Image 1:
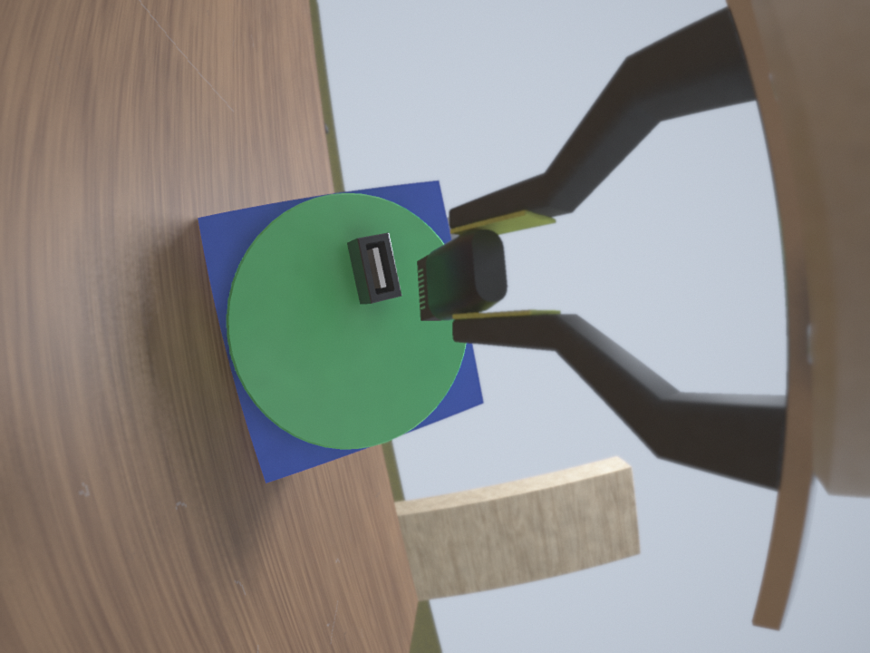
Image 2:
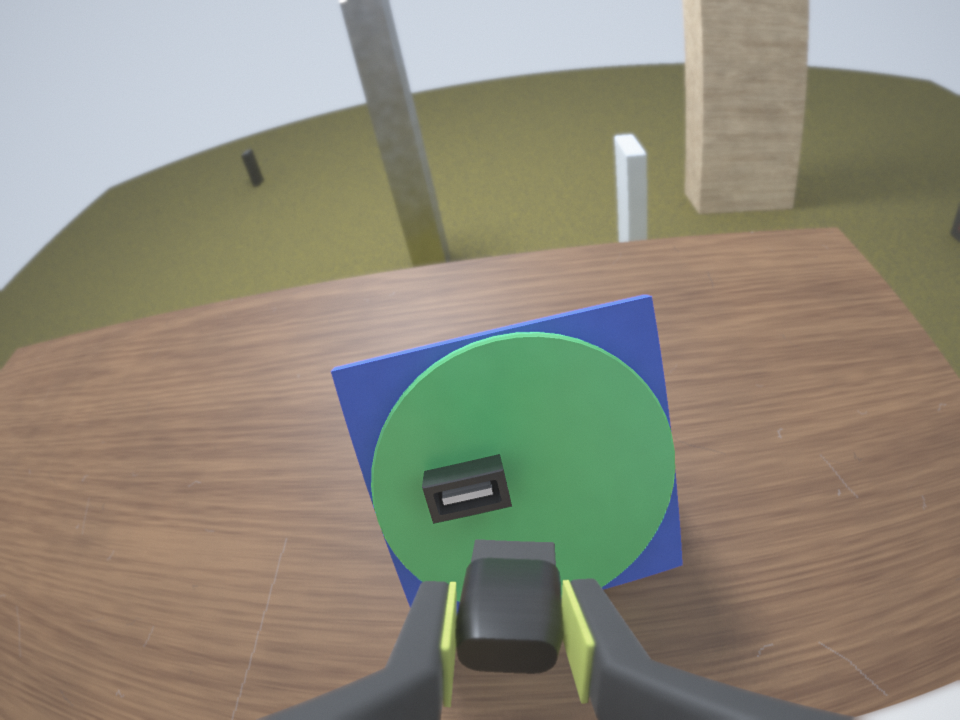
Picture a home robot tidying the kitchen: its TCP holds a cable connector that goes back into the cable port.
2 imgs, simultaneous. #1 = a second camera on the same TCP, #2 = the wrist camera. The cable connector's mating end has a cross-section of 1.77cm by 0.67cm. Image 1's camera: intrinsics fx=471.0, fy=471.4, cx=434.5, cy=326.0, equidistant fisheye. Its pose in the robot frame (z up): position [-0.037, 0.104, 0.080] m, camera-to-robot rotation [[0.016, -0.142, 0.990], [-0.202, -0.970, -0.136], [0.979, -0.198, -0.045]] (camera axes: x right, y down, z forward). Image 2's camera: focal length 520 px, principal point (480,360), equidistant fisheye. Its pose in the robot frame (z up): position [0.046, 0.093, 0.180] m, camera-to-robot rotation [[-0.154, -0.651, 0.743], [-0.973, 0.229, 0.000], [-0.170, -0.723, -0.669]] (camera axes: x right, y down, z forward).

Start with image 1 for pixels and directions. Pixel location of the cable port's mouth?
(380,267)
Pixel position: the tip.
(428,290)
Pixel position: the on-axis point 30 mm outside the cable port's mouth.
(419,258)
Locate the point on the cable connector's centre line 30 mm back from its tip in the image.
(484,267)
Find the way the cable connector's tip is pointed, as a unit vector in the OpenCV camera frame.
[-0.44, 0.11, 0.89]
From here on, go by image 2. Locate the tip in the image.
(514,552)
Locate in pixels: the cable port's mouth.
(467,497)
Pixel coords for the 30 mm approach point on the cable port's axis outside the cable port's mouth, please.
(470,555)
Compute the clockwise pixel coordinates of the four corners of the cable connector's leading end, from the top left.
(474,538), (554,541), (552,565), (474,562)
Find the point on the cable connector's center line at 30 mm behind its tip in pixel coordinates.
(508,645)
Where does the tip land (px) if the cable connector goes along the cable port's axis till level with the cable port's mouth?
(502,491)
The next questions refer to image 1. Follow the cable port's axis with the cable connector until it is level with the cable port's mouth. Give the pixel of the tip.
(385,295)
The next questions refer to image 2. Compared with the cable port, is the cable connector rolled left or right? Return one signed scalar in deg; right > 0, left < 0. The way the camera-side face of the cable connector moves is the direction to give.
13
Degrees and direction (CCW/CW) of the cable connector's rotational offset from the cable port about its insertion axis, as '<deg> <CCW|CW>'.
13 CW
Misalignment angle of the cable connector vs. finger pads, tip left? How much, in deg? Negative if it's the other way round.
-5
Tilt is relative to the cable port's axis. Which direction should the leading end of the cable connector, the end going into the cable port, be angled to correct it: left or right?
left
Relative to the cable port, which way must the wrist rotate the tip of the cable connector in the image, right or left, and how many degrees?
Left, 8 degrees
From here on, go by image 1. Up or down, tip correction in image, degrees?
Up 8°
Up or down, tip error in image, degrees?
Down 8°
